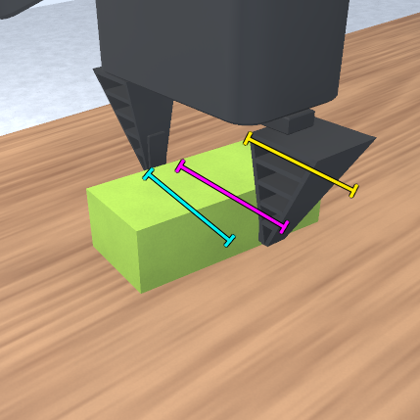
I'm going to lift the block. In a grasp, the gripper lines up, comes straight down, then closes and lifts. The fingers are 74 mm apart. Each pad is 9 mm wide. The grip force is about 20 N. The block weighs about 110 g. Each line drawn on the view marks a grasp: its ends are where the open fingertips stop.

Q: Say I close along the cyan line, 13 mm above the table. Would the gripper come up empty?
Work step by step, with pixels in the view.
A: Open fingertips: (148, 173) and (229, 240)
Way in: clear.
The fingers overlap it by 17 mm from their tips.
Width at the pads: 42 mm
Once gripped, the pads press on it head-on.
Weight: about 110 g
Center of mass: (207, 205), 6 mm horizontally from the middle of where it's gripped
The pads can hold that.
Answer: No
